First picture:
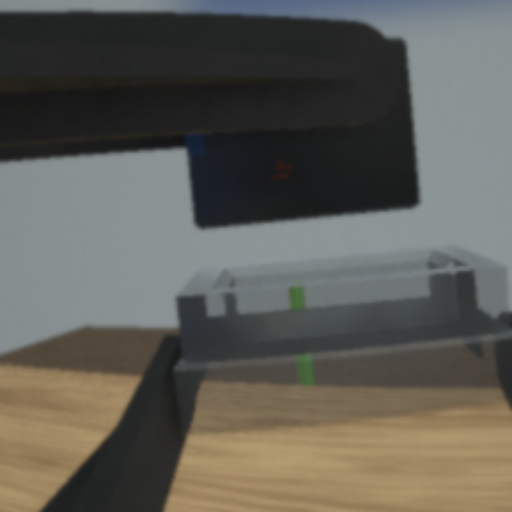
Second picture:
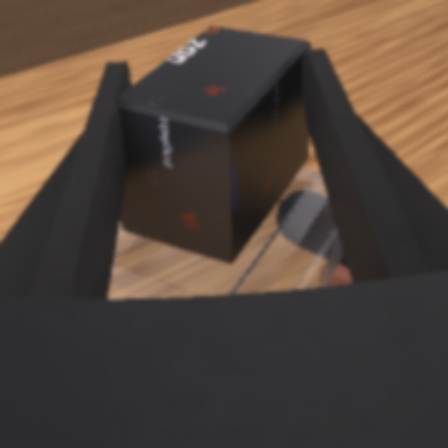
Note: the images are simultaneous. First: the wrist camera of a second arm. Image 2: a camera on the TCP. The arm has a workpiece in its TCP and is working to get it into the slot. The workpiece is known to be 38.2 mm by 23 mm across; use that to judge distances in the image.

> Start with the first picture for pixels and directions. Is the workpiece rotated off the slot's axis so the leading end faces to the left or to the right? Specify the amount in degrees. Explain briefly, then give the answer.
Leading end at (305, 213)
10 mm back along its center line: (300, 159)
If it were straight, that would be at (301, 159)
The difference has a component of 0.6 px to the left
At about 5.51 px/mm, that's 0.6 / 5.51 = 0.1 mm
Its rear end leans asin(0.1 / 10) = 1° that way, so its leading end points to the right
Answer: right, 1°
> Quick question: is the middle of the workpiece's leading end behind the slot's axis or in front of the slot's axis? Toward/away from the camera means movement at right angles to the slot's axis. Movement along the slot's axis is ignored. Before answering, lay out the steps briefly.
The first picture: leading end at (305, 213), slot at (335, 267)
The second picture: leading end at (222, 197), slot at (213, 221)
Let g be the gap along the axis, d the offset away from the first picture's camera, and s the offset to the right in the first picture
s ≈ -4.7 mm
In the first picture it looks 10.1 mm out along the axis: 0.99 g + 0.13 d = 10.1
In the second picture it looks 2.1 mm across the axis (right is positive): -0.84 d + 0.54 s = 2.1
Solving: g = 10.9 mm, d = -5.5 mm
Answer: in front
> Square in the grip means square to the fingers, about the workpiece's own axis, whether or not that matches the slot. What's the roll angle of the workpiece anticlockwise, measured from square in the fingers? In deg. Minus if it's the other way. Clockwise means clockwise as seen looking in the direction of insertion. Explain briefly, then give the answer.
Across its leading end, its midline runs from (206, 223) to (403, 204)
Square in the fingers, that would run from (214, 227) to (384, 202)
So it's rolled about 28° clockwise
Answer: -28
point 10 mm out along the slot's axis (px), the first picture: (330, 215)
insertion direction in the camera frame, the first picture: [0.08, 0.99, 0.07]
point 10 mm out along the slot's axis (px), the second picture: (210, 183)
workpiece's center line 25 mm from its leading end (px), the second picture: (218, 88)
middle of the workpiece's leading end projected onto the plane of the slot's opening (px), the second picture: (224, 239)
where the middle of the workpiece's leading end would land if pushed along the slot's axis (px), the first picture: (310, 273)
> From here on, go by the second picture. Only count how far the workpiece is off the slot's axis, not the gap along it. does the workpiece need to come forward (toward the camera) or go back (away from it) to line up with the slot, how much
back, 6.9 mm
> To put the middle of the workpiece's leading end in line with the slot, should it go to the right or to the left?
left
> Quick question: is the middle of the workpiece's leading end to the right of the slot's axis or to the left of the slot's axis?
right
